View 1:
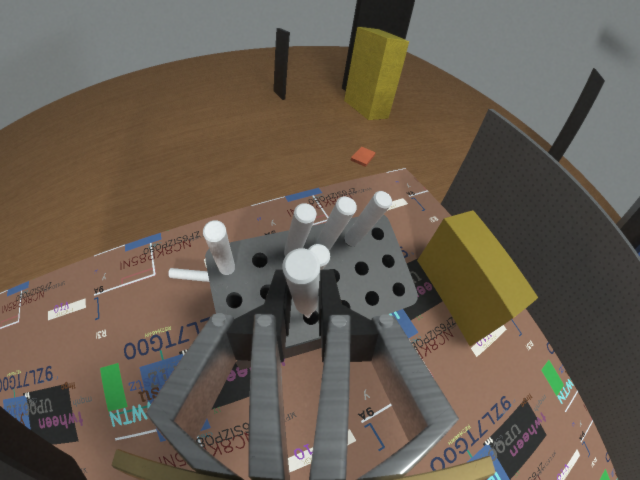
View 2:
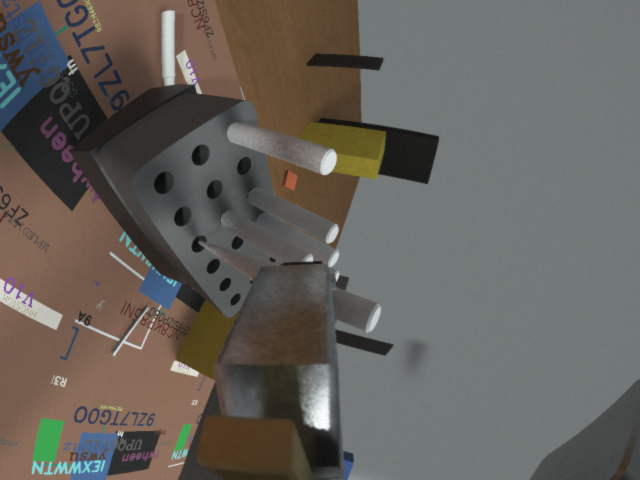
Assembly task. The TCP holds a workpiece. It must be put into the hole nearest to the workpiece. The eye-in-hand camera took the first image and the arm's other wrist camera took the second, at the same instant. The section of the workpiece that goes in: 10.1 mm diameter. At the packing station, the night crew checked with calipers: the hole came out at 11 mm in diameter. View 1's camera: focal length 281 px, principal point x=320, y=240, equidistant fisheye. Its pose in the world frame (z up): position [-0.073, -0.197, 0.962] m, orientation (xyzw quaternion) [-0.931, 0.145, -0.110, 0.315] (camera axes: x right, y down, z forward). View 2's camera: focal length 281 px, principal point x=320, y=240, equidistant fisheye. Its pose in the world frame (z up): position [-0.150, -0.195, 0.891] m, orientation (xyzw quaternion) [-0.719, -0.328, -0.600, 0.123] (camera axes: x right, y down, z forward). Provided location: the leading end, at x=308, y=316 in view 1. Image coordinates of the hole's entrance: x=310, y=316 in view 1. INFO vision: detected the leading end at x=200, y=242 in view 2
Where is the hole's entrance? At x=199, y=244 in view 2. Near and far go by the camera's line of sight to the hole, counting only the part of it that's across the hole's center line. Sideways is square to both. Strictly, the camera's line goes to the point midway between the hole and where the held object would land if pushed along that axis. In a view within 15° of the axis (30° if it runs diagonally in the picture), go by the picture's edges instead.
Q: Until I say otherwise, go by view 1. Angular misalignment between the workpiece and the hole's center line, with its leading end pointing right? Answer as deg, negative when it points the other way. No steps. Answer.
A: 10.6
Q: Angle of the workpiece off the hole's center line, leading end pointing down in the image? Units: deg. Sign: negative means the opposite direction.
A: 1.1
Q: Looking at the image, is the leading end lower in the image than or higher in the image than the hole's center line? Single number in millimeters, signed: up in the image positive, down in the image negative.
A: 0.0
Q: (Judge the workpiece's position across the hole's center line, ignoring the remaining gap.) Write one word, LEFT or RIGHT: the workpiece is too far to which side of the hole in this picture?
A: LEFT
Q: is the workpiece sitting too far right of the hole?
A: no
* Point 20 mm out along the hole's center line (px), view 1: x=316, y=312
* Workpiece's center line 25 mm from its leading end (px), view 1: x=307, y=310
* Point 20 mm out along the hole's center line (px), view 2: x=220, y=260
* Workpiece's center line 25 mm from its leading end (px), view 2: x=227, y=255
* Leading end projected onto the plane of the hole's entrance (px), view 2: x=198, y=241
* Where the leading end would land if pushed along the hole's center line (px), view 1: x=307, y=316
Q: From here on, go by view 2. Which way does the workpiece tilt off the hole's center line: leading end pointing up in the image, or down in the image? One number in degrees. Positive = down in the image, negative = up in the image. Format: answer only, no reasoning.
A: 6.7
